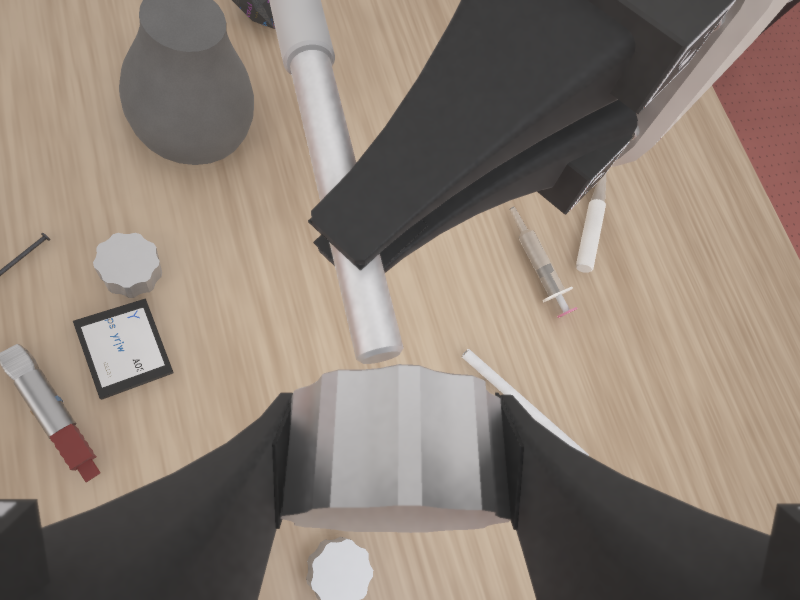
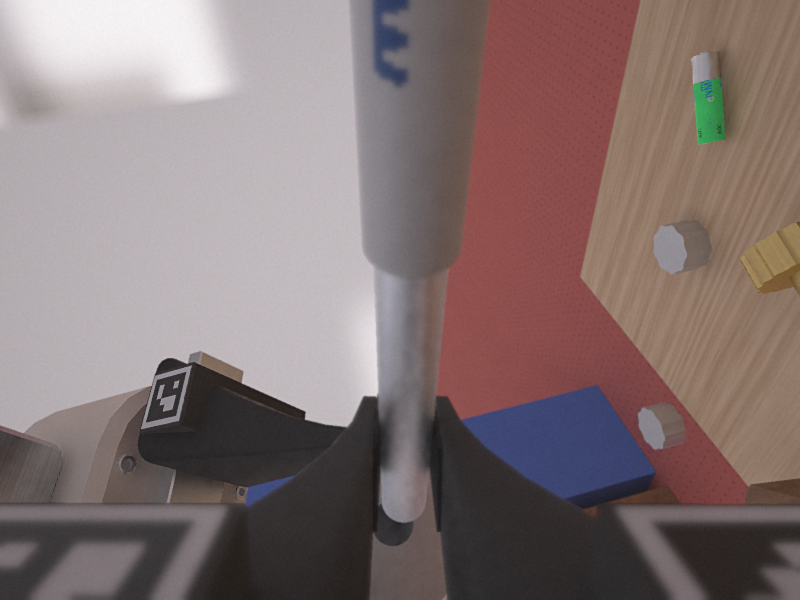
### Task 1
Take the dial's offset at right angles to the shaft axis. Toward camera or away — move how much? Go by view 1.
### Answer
2.1 mm away from the camera.

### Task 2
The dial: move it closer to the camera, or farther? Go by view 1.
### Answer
Farther

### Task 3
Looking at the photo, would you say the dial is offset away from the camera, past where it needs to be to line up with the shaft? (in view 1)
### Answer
No

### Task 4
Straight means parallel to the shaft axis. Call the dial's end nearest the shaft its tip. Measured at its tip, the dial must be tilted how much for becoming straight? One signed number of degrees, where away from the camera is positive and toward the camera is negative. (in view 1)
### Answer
-11°

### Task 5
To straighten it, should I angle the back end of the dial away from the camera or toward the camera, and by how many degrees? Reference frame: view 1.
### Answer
Away from the camera, 11 degrees

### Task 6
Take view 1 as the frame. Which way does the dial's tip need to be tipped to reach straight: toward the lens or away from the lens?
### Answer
Toward the lens, by 11°.

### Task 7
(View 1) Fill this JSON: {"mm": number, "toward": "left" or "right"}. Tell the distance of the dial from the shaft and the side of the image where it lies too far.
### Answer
{"mm": 0.8, "toward": "right"}

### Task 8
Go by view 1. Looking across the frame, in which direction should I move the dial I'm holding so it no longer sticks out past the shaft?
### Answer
To the left.

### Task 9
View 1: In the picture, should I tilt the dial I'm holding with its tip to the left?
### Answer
Yes

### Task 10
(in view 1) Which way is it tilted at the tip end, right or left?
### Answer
right
